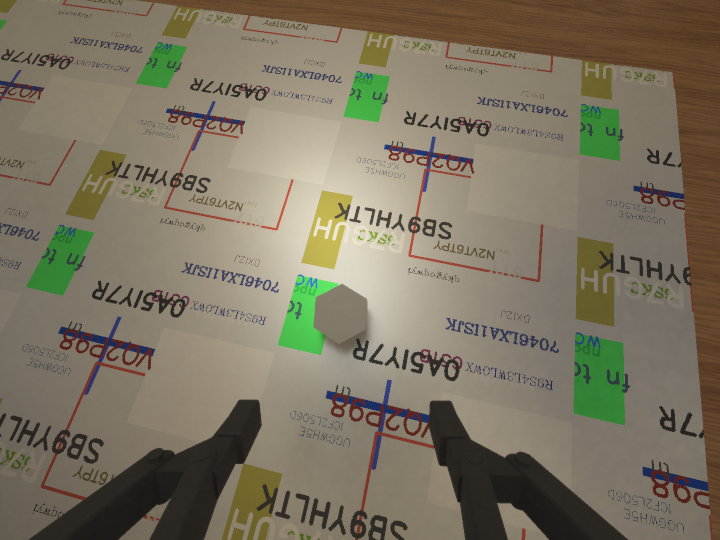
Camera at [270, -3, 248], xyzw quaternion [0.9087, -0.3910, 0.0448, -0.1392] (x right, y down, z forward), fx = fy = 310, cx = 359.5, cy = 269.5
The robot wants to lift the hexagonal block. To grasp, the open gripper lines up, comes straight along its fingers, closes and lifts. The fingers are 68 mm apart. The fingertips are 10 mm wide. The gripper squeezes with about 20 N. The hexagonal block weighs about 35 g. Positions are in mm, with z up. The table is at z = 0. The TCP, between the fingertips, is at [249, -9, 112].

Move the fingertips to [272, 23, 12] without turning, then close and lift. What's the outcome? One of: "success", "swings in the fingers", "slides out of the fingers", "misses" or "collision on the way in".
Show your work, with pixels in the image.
Open fingertips: [300, 337] and [390, 337]
Their height above the table: 12 mm
Way in: clear.
The fingers overlap it by 21 mm from their tips.
They meet a corner or a slope.
That's too steep for friction to hold.
Answer: slides out of the fingers

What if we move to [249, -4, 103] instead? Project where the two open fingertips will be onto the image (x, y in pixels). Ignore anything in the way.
[260, 401] and [416, 402]

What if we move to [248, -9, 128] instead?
[242, 423] and [434, 425]

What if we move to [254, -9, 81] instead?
[287, 396] and [423, 397]

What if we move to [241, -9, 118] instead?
[240, 431] and [418, 433]
